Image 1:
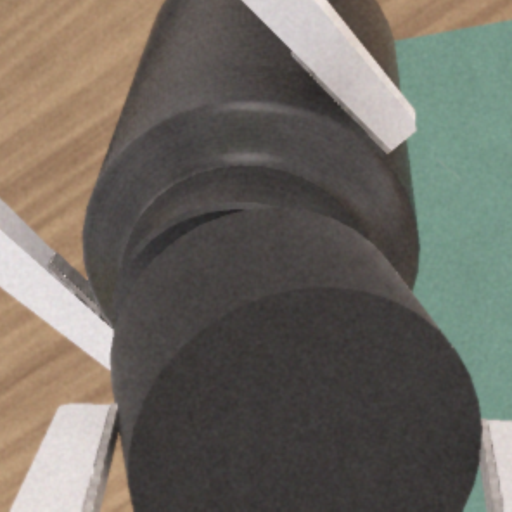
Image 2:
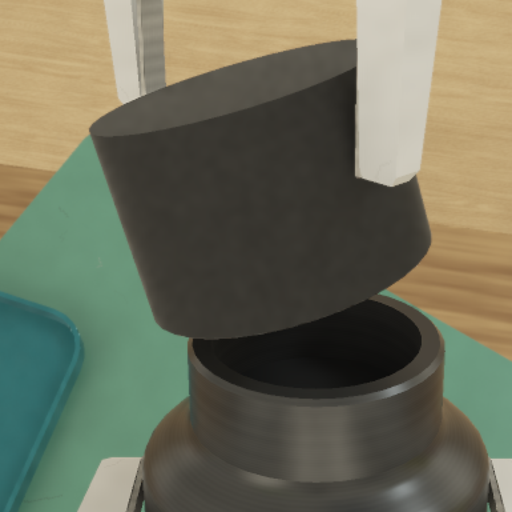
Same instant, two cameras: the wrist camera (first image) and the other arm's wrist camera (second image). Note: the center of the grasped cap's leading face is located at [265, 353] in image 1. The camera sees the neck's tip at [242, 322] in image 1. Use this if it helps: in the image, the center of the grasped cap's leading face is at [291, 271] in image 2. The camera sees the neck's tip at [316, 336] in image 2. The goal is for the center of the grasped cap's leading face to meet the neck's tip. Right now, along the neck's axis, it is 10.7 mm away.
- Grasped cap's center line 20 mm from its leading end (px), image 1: [291, 416]
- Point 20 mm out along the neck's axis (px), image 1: [234, 398]
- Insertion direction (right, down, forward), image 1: [0.03, -0.38, 0.93]
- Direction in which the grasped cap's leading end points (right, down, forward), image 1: [-0.20, -0.23, 0.95]
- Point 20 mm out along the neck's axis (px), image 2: [316, 220]
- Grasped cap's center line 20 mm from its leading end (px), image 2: [256, 153]
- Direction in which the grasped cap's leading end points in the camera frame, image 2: [0.27, 0.92, 0.28]
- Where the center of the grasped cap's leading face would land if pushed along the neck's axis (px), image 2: [292, 331]
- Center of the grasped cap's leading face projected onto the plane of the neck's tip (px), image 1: [268, 315]
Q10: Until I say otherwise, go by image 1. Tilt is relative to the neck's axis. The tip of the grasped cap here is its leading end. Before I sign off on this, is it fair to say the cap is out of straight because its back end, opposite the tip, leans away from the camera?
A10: No
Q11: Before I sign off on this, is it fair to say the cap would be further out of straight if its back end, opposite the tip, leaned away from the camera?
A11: No
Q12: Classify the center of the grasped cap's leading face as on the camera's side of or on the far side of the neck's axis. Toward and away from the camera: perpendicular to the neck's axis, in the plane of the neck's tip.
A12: Camera's side
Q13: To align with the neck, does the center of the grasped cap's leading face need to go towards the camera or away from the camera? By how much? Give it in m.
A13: 0.0018 m away
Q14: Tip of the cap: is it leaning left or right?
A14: Left.
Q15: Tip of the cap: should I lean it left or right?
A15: Right.
